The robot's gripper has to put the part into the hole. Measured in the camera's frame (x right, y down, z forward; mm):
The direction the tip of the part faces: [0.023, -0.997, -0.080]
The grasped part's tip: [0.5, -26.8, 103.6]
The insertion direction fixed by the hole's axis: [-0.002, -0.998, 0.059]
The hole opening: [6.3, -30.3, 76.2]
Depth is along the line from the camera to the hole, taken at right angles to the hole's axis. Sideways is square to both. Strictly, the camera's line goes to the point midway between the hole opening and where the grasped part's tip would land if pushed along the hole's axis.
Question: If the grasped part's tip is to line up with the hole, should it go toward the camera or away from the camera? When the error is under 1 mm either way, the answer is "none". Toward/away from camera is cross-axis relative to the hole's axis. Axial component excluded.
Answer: toward
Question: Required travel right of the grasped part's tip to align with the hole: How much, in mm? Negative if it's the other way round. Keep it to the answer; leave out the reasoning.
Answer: 6.9
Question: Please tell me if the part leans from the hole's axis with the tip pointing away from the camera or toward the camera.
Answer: toward
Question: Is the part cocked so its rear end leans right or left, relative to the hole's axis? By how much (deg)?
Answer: 1.7° left
